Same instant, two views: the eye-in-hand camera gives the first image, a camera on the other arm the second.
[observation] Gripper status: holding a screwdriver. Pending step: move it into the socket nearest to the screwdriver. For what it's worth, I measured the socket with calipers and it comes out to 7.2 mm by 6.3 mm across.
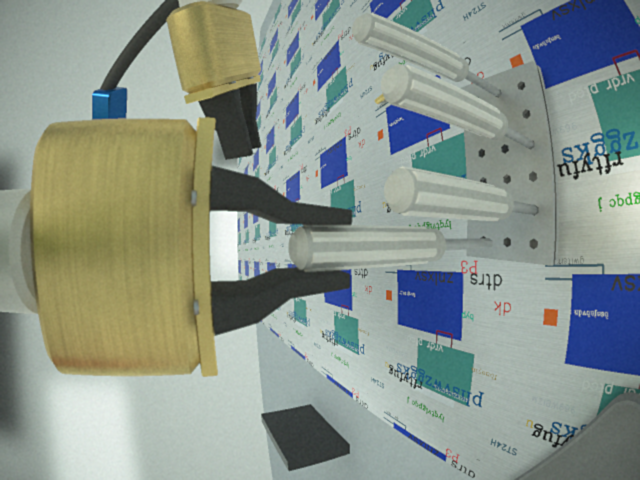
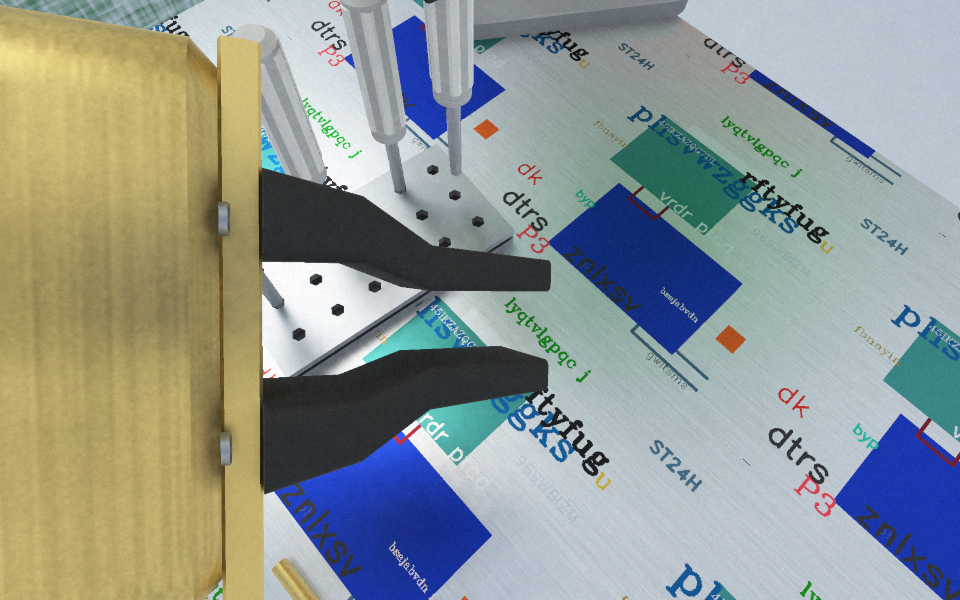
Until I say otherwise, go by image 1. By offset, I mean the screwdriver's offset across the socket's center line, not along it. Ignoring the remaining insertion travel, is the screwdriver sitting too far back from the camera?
Yes.

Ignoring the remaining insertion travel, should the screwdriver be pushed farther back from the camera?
No.

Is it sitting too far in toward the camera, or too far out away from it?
Too far out away from it
